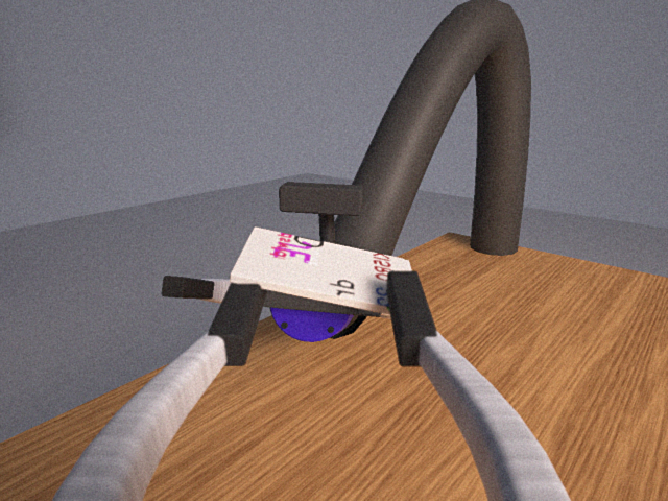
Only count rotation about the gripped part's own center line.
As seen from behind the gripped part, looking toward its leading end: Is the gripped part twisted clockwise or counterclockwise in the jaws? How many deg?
Clockwise, 13°
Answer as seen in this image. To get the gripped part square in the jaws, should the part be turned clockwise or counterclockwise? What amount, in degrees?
Counterclockwise, 13°
